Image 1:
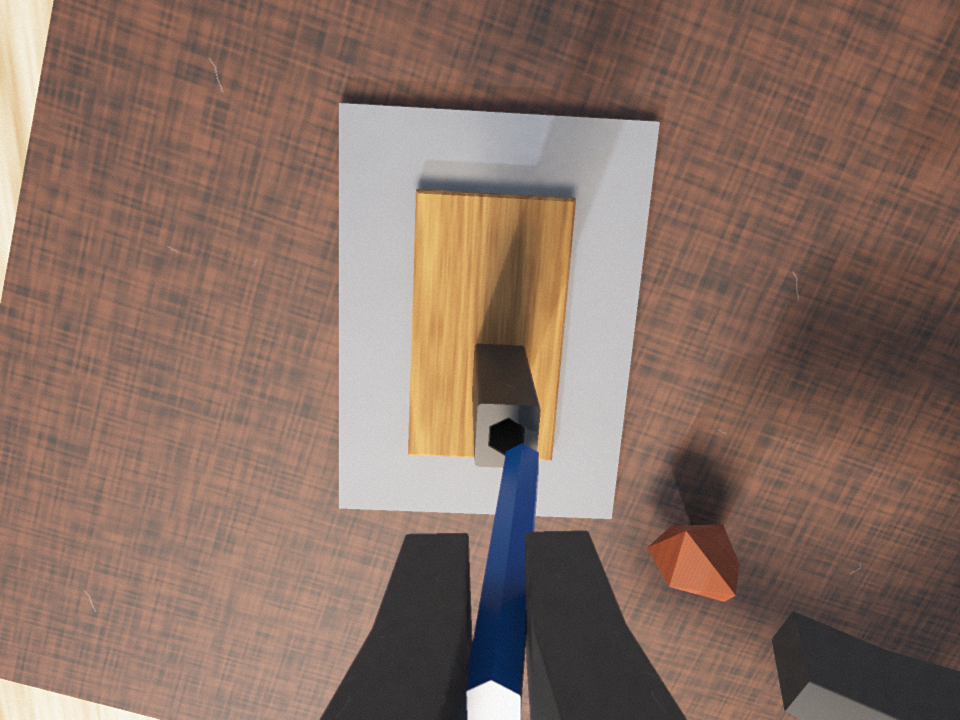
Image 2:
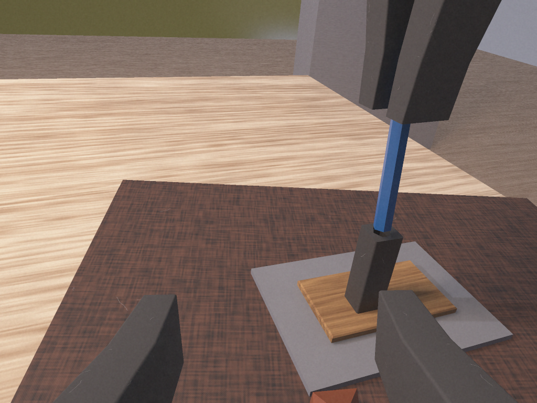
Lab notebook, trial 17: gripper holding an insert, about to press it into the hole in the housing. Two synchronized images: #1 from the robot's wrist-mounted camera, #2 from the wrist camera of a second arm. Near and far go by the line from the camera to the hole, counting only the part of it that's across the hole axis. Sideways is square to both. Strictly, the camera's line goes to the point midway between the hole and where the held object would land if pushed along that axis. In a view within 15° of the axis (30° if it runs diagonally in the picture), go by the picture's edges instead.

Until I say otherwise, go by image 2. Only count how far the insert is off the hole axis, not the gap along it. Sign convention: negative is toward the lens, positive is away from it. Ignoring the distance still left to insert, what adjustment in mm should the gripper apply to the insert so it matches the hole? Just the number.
4.8
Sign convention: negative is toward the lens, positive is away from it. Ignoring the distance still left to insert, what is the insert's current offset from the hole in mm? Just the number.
-4.8
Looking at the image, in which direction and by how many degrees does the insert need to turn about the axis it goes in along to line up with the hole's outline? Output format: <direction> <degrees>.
clockwise 5
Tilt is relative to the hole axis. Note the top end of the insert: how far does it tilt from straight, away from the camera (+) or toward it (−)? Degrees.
6°
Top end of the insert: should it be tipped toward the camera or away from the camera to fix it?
toward
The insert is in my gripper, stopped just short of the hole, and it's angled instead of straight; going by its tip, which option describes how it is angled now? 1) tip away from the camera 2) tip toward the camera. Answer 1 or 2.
2
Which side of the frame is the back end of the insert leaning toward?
Left
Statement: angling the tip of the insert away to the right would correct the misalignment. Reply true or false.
false
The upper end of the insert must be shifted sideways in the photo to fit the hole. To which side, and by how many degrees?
Right, 5°
